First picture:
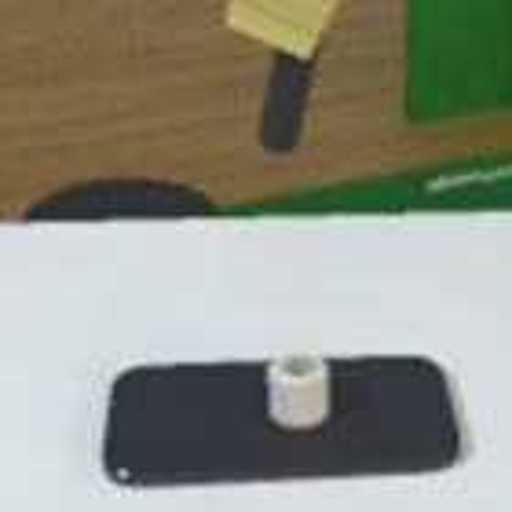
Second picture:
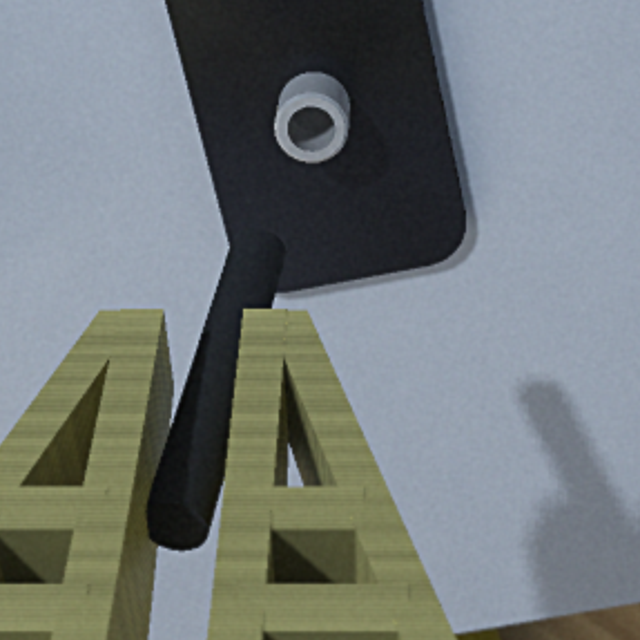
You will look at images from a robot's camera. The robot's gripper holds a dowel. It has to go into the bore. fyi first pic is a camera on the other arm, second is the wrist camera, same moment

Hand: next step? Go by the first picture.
Swing the dowel's tail end 12° left and 10° away from the camera, pivoting on its tip. Shift the dowel 2 mm right and 3 mm away from the camera. Then slide it straight in.
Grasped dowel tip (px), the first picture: [277, 141]
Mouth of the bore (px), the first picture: [298, 366]
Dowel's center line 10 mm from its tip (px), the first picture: [292, 69]
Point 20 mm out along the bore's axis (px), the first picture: [294, 237]
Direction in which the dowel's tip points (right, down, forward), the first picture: [-0.27, 0.70, 0.67]
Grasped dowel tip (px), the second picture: [258, 250]
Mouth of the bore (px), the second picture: [311, 129]
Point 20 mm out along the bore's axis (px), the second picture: [302, 199]
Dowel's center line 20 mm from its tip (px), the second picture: [210, 408]
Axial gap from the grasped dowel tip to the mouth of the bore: 34 mm
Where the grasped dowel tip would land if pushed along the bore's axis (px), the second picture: [282, 119]
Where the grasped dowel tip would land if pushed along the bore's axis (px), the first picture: [286, 377]
